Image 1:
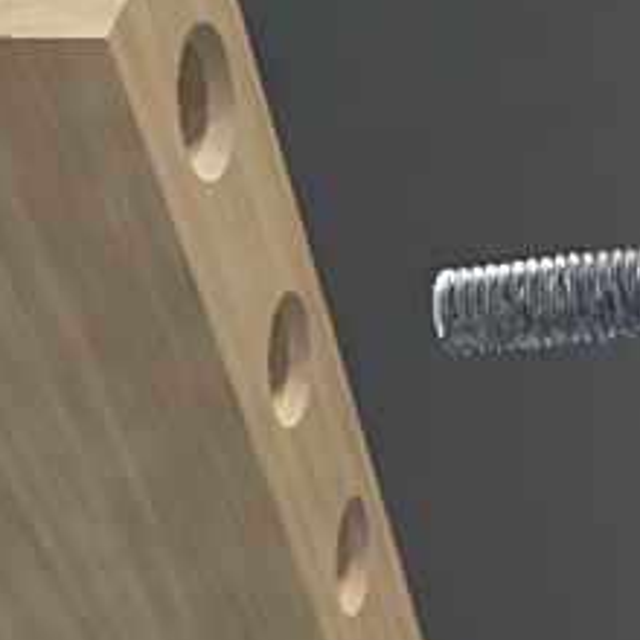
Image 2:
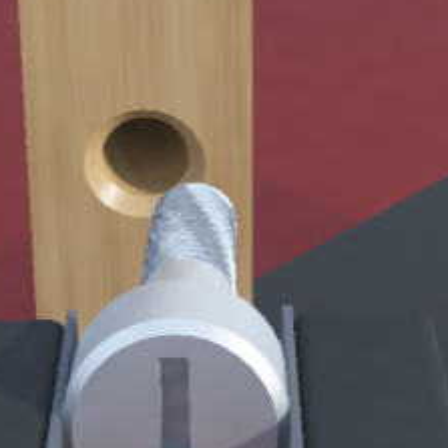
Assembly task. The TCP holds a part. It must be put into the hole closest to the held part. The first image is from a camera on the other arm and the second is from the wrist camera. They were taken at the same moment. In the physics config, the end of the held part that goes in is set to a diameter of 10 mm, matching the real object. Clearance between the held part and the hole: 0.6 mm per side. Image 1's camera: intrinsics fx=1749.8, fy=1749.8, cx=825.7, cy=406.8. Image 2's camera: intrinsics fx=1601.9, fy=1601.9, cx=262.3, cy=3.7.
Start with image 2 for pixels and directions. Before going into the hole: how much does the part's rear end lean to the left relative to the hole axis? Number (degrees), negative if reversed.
2

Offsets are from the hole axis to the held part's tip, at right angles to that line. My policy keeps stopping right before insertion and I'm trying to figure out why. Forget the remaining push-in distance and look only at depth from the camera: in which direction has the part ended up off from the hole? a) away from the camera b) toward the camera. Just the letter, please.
b

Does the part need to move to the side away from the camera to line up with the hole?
Yes

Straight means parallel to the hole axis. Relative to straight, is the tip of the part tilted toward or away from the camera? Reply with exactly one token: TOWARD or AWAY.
AWAY
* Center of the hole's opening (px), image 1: [290, 359]
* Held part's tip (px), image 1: [449, 313]
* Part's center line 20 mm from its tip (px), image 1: [620, 294]
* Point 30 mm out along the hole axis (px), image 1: [561, 364]
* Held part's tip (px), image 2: [194, 221]
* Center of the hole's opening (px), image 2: [144, 164]
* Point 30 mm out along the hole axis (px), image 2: [133, 292]
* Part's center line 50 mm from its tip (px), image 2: [176, 411]
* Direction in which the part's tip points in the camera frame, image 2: [-0.01, -0.19, 0.98]
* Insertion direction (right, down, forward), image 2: [-0.03, -0.37, 0.93]
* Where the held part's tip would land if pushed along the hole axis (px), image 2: [195, 155]
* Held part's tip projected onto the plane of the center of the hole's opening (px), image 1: [301, 311]
